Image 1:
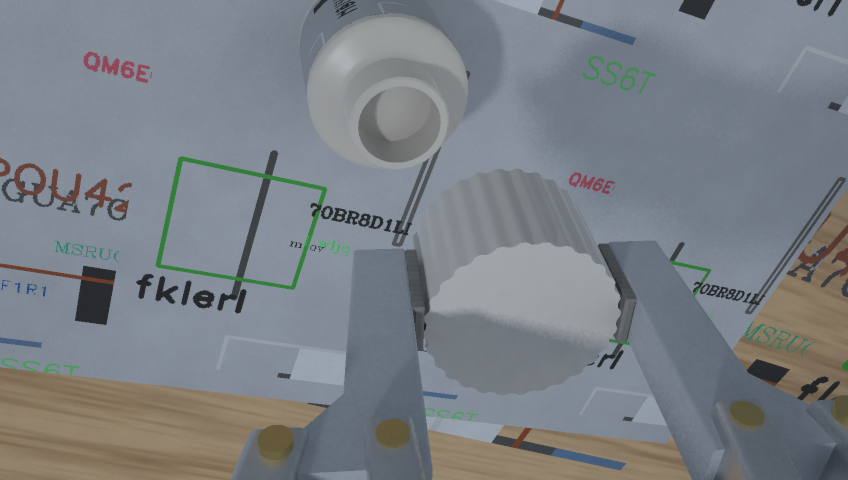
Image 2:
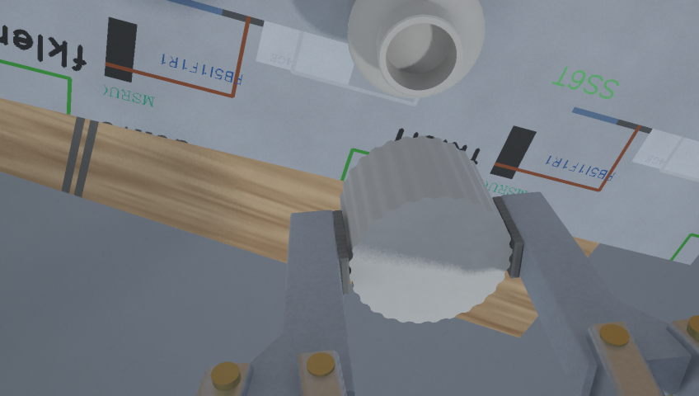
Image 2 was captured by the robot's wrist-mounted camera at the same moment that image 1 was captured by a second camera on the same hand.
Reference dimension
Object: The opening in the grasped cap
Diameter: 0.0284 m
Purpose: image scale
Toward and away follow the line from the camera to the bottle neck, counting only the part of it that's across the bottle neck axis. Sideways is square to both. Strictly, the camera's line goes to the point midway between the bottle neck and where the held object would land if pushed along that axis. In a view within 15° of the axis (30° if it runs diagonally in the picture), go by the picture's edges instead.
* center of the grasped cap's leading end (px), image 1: (498,244)
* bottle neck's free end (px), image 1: (399,125)
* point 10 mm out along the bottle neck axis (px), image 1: (405,142)
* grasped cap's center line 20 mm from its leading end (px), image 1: (518,309)
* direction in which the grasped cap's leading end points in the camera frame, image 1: [-0.09, -0.56, 0.82]
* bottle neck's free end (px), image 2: (421,57)
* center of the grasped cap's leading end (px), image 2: (411,198)
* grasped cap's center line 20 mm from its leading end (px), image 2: (427,252)
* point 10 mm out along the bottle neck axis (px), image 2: (424,70)
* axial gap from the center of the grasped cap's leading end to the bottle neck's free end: 68 mm
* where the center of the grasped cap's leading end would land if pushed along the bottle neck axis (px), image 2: (394,77)
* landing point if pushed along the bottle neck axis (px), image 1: (431,101)
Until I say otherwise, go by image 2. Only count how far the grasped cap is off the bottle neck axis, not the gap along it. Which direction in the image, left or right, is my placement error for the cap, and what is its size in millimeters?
Left, 9 mm
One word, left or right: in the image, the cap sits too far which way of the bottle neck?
left
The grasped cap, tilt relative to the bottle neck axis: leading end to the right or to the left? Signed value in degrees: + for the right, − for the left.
-5
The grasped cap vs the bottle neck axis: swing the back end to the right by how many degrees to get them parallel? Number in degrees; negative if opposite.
-5
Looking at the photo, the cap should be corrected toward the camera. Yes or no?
Yes
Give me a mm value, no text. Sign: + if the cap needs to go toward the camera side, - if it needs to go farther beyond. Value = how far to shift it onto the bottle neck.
5
